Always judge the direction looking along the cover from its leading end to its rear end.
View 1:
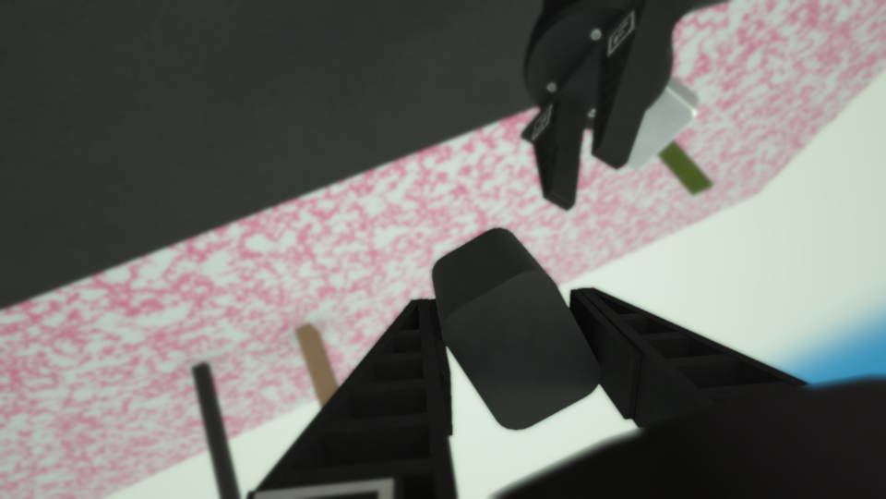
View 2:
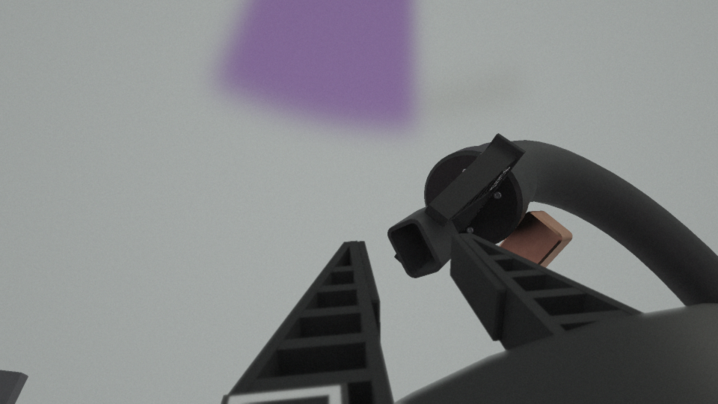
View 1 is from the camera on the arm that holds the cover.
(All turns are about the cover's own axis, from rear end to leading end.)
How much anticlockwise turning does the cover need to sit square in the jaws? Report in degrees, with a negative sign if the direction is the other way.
28
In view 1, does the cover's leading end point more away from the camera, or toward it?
Away
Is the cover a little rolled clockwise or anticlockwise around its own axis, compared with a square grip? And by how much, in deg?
Clockwise, 28 degrees
